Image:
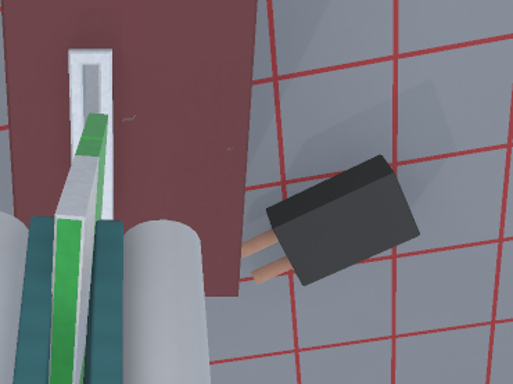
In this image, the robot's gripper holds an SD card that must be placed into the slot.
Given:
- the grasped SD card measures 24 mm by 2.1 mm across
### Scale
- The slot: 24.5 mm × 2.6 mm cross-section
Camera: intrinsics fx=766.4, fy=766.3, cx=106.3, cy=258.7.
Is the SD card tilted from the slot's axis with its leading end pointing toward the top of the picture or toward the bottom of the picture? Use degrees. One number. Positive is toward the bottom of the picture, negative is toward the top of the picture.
0.1
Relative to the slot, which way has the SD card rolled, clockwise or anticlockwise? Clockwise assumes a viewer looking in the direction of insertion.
Clockwise
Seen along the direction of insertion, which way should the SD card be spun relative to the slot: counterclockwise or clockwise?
It should be spun counterclockwise.
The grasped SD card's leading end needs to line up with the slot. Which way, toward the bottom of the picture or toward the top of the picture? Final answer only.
Down
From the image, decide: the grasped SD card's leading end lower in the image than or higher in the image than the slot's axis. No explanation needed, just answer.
Higher
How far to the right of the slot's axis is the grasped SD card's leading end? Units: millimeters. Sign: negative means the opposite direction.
1.2
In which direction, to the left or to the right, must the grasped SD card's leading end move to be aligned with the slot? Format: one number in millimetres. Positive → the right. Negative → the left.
-1.2
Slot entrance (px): (91, 139)
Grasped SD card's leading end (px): (92, 218)
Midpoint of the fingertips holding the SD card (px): (72, 293)
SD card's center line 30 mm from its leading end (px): (64, 353)
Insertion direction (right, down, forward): [0.01, -0.40, 0.92]
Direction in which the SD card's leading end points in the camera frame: [0.05, -0.40, 0.92]
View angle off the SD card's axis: 20.7°
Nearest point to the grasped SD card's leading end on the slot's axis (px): (81, 237)
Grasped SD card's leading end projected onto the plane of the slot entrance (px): (98, 125)
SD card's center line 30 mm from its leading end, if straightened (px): (82, 353)
